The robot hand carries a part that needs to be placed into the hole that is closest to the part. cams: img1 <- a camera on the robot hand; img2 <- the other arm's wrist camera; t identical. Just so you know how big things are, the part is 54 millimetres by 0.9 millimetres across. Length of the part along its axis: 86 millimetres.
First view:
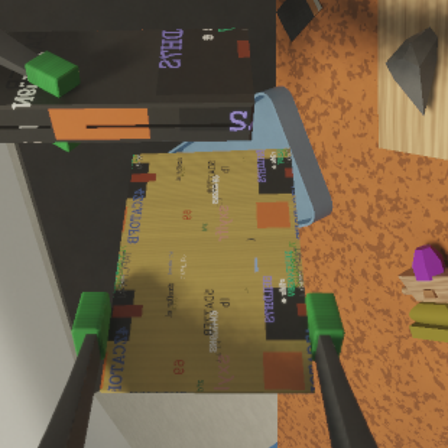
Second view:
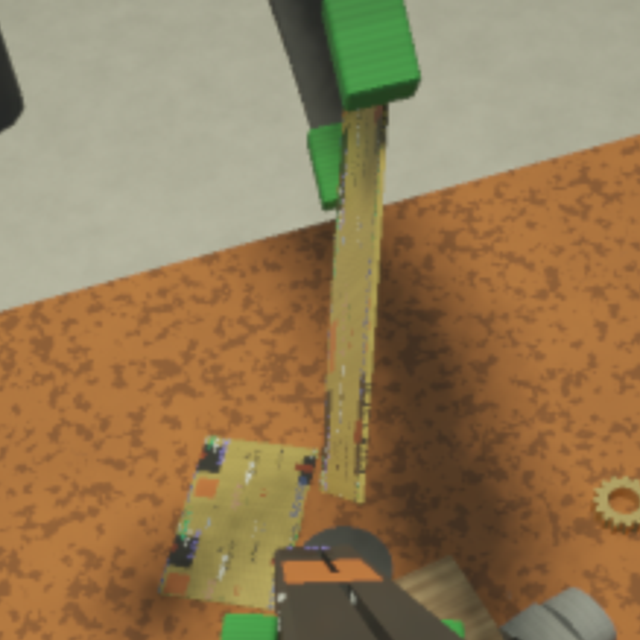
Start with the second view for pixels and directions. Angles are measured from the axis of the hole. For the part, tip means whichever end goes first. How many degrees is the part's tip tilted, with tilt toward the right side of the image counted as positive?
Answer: -5°
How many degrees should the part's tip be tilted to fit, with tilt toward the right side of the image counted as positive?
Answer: 5°
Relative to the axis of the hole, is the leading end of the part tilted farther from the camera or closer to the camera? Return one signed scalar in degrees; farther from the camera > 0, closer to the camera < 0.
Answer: 1
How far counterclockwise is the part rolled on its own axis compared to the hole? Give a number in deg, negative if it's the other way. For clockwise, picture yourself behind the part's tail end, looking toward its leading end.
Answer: 4
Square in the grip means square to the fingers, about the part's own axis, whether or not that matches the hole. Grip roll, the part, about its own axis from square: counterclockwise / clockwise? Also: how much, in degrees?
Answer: Counterclockwise, 4 degrees
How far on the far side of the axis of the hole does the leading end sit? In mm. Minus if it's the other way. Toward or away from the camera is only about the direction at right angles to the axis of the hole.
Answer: 17.0
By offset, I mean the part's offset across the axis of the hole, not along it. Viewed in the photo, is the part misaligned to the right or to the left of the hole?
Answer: Right
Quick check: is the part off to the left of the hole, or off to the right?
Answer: It's off to the right.
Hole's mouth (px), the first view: x=162, y=126
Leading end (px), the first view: x=210, y=152
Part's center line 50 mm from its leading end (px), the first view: x=208, y=273
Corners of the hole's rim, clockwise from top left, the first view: x=88, y=125, x=237, y=123, x=237, y=126, x=89, y=128
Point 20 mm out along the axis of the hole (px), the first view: x=159, y=163
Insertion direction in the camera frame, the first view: [0.02, -0.77, 0.64]
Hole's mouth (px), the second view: x=325, y=558
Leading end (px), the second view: x=338, y=496
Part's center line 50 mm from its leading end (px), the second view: x=355, y=218
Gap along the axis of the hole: 10.0 mm
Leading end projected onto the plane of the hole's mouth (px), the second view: x=339, y=550
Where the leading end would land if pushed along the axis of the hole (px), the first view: x=210, y=134
